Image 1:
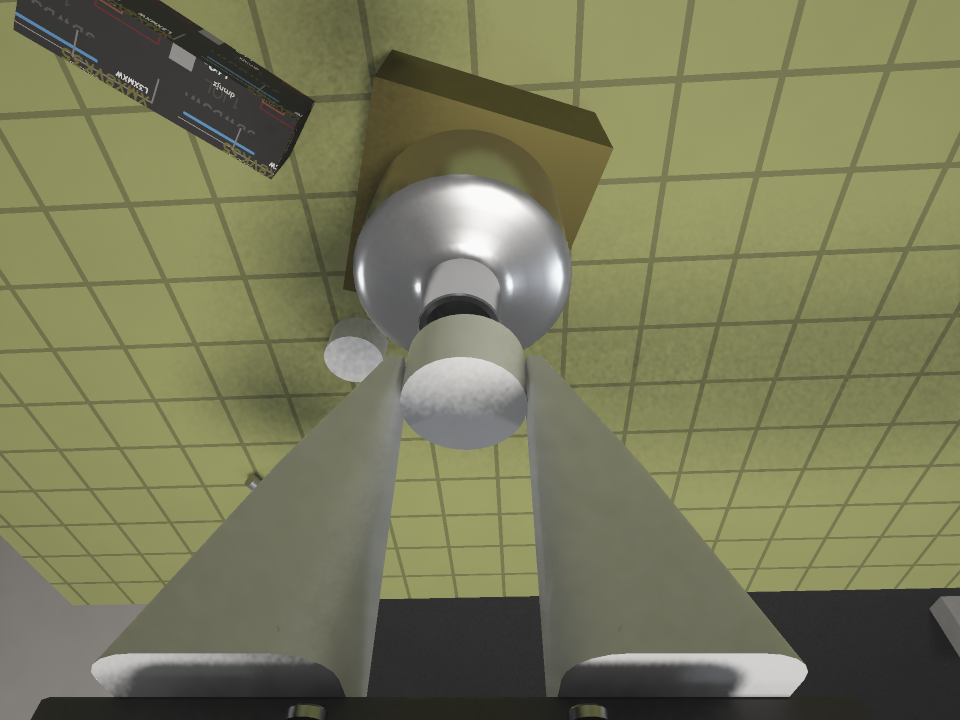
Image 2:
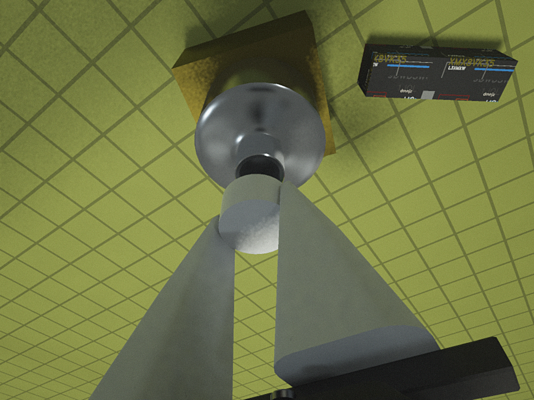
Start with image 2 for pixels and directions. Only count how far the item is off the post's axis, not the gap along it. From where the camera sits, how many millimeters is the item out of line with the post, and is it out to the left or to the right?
1.1 mm, to the left
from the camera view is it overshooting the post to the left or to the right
to the left
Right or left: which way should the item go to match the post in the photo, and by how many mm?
Right, 1.1 mm
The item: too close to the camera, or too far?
Too far
